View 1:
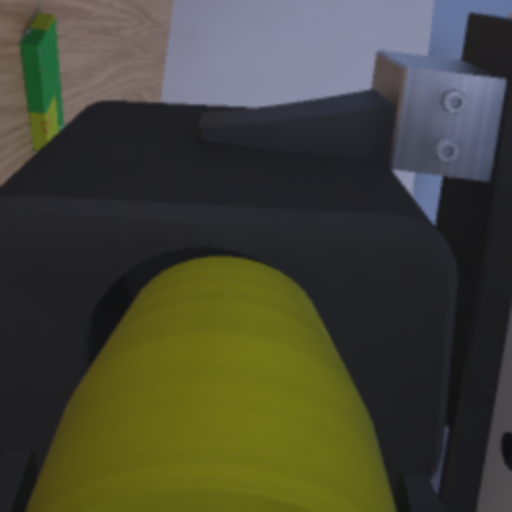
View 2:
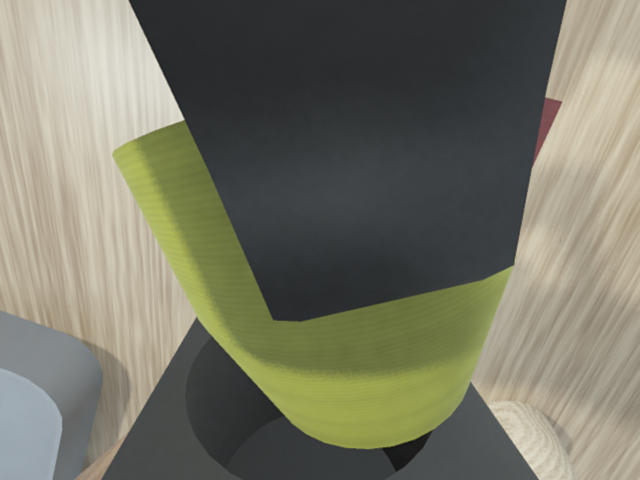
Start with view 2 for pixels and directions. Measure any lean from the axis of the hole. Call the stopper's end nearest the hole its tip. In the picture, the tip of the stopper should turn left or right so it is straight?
left
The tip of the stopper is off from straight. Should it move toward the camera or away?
toward
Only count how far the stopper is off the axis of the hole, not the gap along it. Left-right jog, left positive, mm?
6.6 mm
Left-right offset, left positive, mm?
-6.6 mm
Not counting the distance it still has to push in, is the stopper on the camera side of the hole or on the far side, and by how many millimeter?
On the camera side, 1.3 mm.
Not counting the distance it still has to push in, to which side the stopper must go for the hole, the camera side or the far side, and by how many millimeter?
To the far side, 1.3 mm.
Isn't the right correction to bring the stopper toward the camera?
No
